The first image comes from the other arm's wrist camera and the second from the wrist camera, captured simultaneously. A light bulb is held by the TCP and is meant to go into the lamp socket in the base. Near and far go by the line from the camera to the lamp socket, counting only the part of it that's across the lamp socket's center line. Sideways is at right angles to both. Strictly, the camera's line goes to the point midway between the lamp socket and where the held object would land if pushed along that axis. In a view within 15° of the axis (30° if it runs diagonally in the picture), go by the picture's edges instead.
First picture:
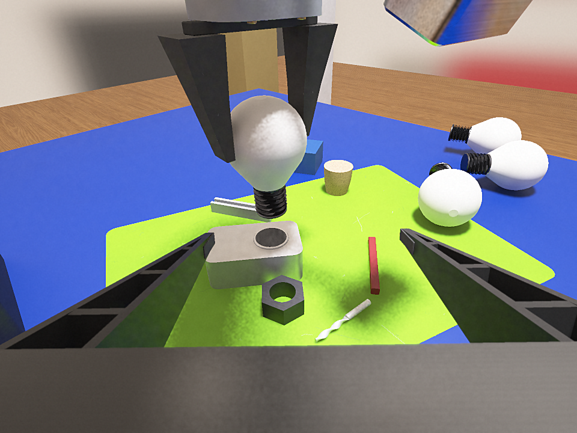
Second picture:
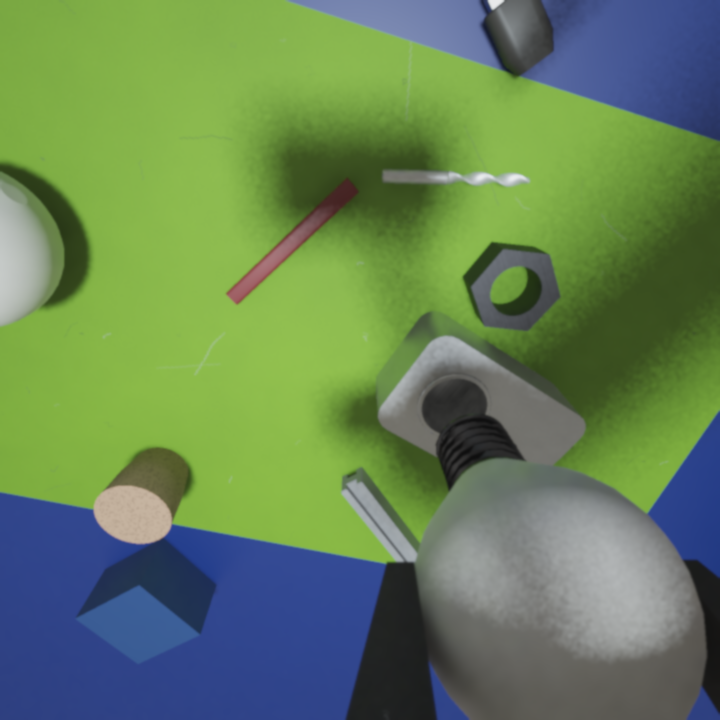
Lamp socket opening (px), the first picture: (271, 237)
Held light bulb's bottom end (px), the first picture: (271, 210)
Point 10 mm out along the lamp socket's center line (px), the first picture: (270, 227)
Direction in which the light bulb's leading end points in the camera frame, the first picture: [0.05, 0.80, 0.59]
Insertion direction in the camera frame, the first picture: [0.02, 0.82, 0.57]
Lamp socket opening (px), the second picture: (454, 407)
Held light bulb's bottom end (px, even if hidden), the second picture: (471, 442)
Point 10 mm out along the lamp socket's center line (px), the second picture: (459, 421)
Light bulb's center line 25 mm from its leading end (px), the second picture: (493, 491)
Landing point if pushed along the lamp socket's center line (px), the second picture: (454, 401)
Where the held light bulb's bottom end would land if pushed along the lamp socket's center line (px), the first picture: (273, 238)
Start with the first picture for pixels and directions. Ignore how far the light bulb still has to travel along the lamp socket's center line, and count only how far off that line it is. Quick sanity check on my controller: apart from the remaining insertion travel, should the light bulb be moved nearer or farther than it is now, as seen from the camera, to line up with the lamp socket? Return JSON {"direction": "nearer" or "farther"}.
{"direction": "farther"}
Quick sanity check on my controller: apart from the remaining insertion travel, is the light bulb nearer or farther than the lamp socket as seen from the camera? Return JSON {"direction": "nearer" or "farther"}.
{"direction": "nearer"}
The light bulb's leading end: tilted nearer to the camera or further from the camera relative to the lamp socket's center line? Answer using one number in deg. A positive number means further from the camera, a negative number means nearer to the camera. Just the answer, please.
2
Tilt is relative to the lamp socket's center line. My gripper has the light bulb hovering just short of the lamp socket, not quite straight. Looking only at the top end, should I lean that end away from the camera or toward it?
Away from the camera.
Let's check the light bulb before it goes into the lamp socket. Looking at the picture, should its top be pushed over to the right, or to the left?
Right
